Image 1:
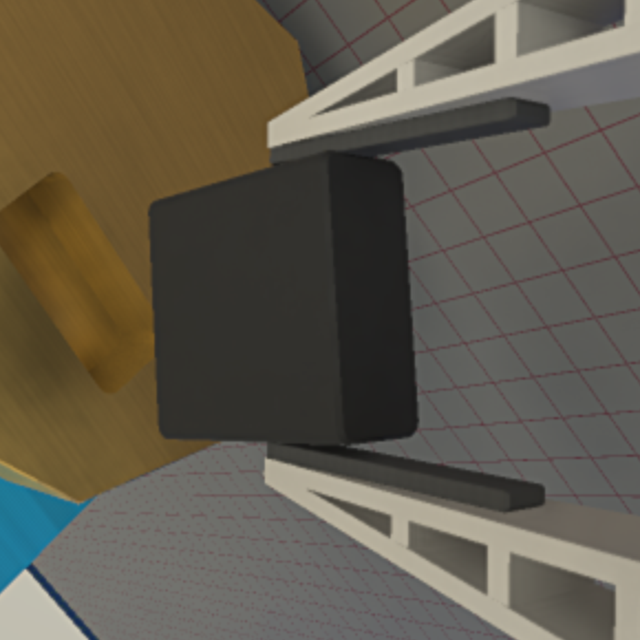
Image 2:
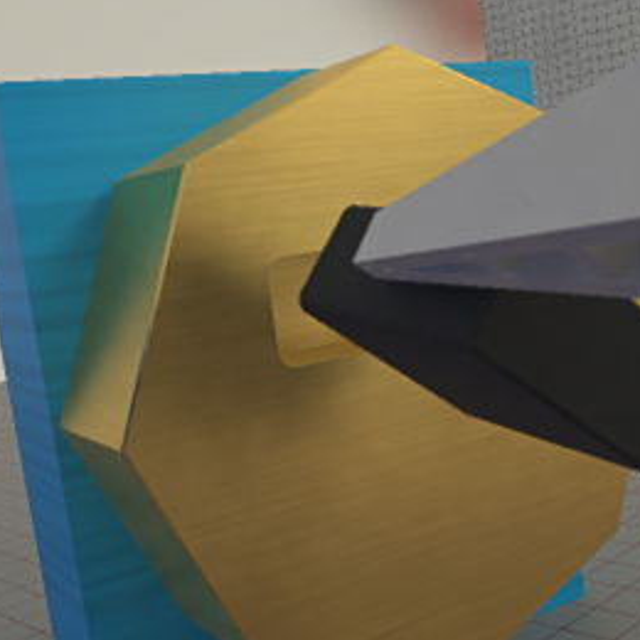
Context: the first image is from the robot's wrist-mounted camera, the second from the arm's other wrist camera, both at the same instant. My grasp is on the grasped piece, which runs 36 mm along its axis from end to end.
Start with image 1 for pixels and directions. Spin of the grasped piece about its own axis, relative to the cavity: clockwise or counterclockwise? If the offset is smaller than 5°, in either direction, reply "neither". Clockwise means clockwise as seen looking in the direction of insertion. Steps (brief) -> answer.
Across its leading end, its midline runs from (185, 207) to (197, 432)
Matched to the cavity, that would run from (131, 226) to (246, 404)
So it's rolled about 38° clockwise
Answer: clockwise
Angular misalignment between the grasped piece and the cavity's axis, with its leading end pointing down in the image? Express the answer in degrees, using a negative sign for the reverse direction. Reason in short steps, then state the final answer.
Leading end at (191, 319)
30 mm back along its center line: (340, 300)
If it were straight, that would be at (327, 317)
The difference has a component of 16.5 px up in the image
At about 7.83 px/mm, that's 16.5 / 7.83 = 2.1 mm
Its rear end leans asin(2.1 / 30) = 4° that way, so its leading end points down in the image
Answer: +4
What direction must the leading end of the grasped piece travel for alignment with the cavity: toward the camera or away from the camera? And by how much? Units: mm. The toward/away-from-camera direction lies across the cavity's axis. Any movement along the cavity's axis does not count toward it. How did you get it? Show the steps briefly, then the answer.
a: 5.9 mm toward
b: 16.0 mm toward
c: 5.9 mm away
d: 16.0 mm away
Image 1: leading end at (191, 319), cavity at (84, 284)
Image 2: leading end at (414, 316), cavity at (376, 296)
Let g be the gap along the axis, d the offset away from image 1's camera, and s the offset downward in image 1
s ≈ 6.2 mm
In image 1 it looks 15.9 mm out along the axis: 0.48 g + 0.88 d - 0.04 s = 15.9
In image 2 it looks 5.3 mm out along the axis: 0.53 g - 0.36 d - 0.76 s = 5.3
Solving: g = 22.9 mm, d = 5.9 mm
Answer: a
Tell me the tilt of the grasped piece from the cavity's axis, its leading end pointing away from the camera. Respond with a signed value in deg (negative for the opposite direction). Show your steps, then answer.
Leading end at (191, 319)
30 mm back along its center line: (340, 300)
If it were straight, that would be at (327, 317)
The difference has a component of 14.1 px away from the camera
At about 5.71 px/mm, that's 14.1 / 5.71 = 2.5 mm
Its rear end leans asin(2.5 / 30) = 5° that way, so its leading end points toward the camera
Answer: -5
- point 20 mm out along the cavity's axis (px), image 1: (147, 280)
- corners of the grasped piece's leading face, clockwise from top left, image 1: (148, 203), (221, 211), (232, 428), (159, 436)
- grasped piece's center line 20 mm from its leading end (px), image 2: (509, 337)
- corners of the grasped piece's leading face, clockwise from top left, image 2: (348, 204), (515, 327), (472, 414), (296, 302)
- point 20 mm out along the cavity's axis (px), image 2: (450, 297)
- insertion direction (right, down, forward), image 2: [-0.56, -0.05, 0.83]
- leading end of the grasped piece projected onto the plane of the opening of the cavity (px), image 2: (332, 312)
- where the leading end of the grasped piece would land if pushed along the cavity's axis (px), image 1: (115, 319)
